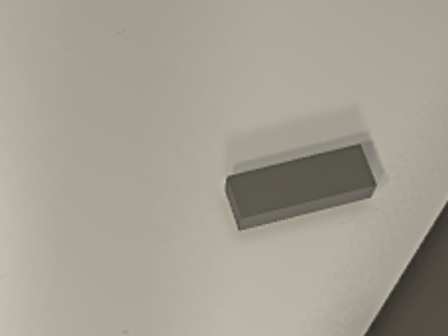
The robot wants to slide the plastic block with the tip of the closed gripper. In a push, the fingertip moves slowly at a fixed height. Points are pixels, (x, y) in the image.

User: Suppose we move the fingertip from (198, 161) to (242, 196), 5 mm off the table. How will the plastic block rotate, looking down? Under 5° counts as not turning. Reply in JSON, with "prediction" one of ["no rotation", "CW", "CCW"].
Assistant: {"prediction": "CCW"}
